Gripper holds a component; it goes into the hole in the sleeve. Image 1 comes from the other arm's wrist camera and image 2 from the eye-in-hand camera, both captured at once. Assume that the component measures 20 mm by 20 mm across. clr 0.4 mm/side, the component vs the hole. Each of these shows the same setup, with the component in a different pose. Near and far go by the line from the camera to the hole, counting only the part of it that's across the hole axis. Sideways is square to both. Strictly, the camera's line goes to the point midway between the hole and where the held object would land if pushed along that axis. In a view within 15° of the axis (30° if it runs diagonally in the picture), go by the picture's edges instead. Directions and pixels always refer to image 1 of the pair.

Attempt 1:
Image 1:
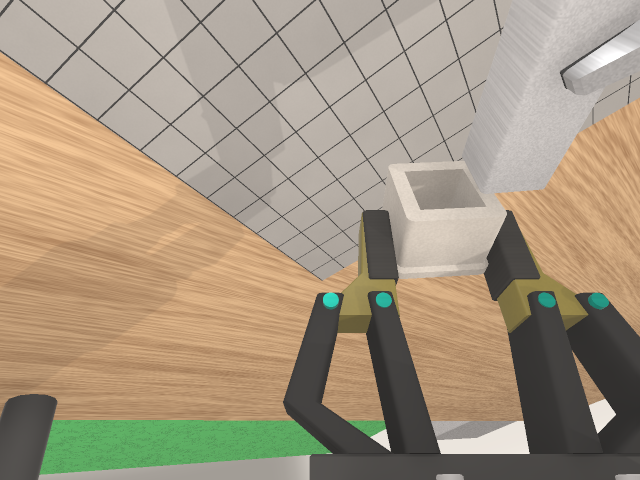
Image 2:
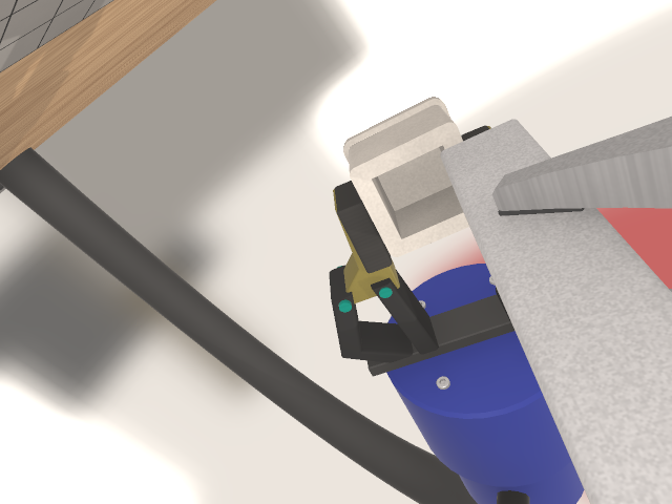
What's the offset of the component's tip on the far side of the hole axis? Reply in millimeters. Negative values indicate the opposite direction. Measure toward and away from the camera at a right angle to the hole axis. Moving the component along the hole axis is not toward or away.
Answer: +10

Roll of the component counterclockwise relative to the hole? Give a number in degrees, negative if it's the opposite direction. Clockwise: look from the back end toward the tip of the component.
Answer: 0.0

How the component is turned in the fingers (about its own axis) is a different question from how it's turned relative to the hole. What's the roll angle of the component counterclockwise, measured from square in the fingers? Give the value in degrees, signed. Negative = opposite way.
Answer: -0.1

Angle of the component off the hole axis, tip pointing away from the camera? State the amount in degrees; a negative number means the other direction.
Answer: +6.3
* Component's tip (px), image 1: (501, 170)
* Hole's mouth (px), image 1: (443, 188)
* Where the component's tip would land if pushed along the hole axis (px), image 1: (495, 183)
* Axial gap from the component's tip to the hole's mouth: 5 mm

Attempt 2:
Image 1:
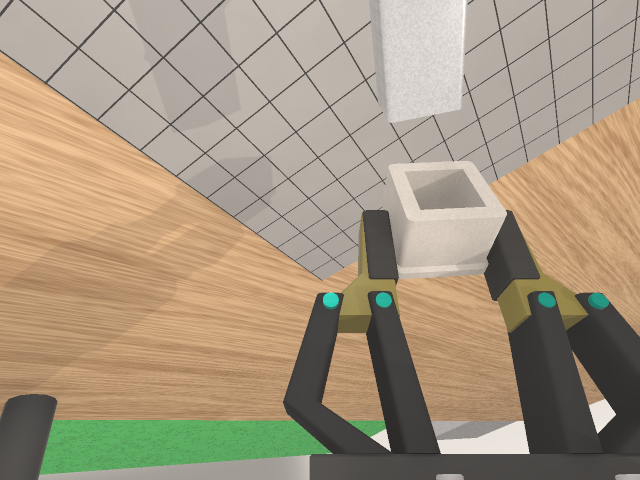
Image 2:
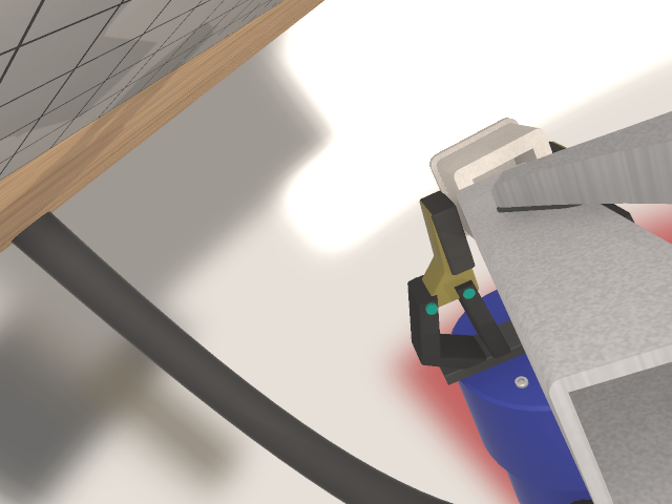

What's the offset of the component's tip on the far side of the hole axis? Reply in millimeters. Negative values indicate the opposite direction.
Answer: +2

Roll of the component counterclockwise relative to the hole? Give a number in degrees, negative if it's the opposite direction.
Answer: -1.4

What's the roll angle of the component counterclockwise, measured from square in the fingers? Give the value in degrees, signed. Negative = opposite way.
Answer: +0.1

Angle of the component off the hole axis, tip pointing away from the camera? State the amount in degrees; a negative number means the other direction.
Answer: -2.3
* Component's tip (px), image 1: (416, 104)
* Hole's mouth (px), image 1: (443, 188)
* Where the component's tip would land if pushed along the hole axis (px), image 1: (403, 176)
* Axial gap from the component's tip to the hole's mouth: 26 mm

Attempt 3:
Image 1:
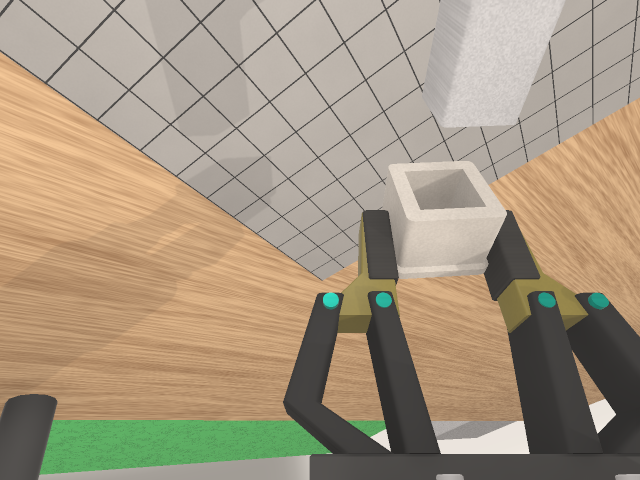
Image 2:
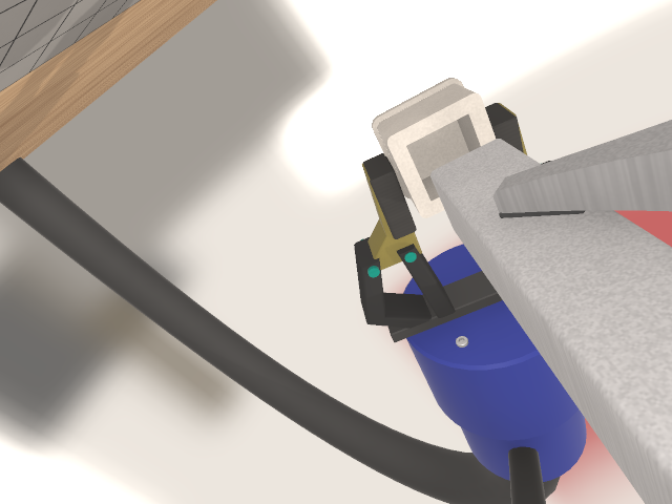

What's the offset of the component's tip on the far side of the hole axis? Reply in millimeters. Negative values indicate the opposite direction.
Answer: 0

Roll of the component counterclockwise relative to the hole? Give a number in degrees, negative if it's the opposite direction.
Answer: 0.0

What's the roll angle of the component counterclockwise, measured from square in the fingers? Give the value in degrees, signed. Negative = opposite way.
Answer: 0.0

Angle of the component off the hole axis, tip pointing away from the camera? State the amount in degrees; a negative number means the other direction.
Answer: 0.0
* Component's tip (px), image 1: (465, 109)
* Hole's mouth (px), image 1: (443, 188)
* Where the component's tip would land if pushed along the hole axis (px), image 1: (443, 188)
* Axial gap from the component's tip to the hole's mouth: 27 mm

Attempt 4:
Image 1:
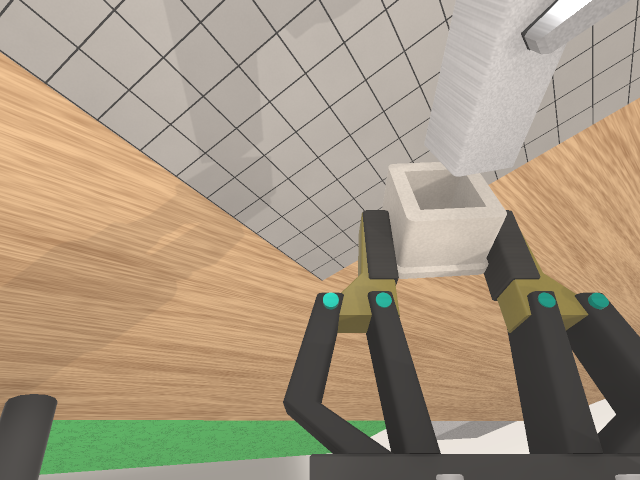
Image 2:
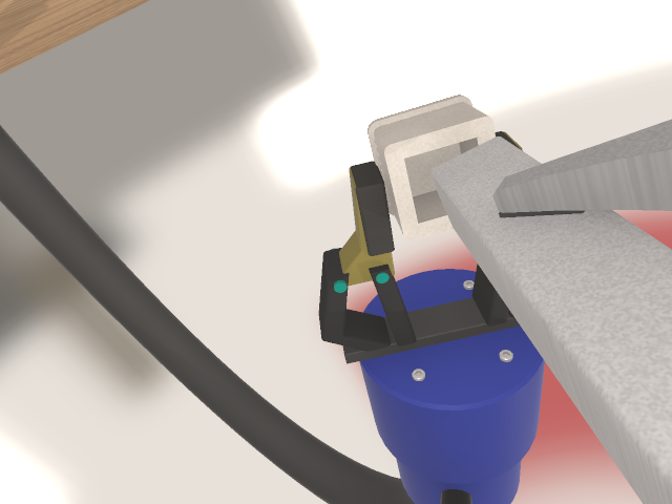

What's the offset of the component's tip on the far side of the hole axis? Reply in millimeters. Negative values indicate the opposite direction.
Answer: +4

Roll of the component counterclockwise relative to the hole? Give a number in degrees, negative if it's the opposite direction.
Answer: +11.4

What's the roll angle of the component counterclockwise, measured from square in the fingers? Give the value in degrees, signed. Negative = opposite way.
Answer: 0.0

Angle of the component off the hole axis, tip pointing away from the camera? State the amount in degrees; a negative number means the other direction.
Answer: 0.0
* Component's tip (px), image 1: (466, 154)
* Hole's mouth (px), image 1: (443, 188)
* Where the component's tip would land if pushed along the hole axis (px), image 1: (457, 184)
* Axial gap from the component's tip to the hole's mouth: 11 mm

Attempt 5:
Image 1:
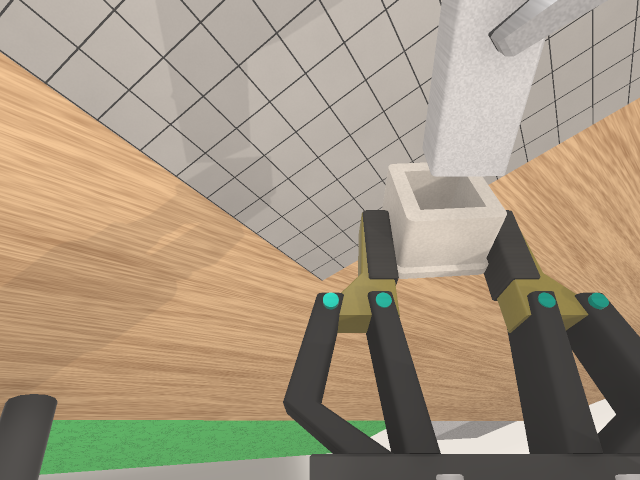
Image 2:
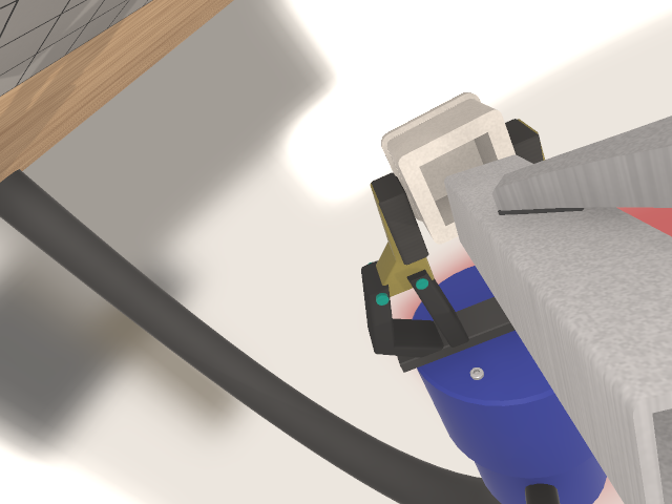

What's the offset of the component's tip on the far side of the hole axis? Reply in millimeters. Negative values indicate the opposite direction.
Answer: -2

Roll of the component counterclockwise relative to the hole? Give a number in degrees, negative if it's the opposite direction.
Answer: -8.4

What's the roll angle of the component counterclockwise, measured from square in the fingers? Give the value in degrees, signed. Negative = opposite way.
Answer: -8.2

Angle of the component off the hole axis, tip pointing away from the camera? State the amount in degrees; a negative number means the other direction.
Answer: -4.6
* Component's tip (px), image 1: (460, 160)
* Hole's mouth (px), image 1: (443, 188)
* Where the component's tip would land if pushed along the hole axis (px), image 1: (450, 192)
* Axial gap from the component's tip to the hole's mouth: 12 mm
